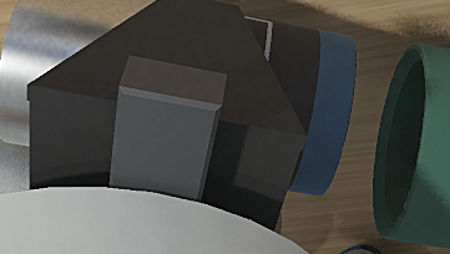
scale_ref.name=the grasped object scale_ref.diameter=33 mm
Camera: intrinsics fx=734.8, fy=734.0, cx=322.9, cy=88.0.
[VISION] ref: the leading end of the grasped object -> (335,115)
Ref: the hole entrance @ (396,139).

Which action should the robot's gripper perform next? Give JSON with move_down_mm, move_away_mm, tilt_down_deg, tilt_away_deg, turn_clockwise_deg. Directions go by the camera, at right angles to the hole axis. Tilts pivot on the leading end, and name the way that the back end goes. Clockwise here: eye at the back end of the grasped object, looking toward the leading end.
{"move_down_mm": 2.6, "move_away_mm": 0.6, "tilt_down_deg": 1, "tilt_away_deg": 2, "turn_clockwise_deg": 0}
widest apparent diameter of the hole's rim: 165 px
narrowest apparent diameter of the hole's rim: 38 px
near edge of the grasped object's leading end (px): (351,117)
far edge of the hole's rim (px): (380,135)
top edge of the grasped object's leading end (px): (350,36)
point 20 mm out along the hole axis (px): (301,122)
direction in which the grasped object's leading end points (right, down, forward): [0.97, 0.19, 0.16]
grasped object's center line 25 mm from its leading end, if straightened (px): (212,94)
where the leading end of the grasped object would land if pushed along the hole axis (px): (399,126)
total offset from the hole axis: 2.6 mm
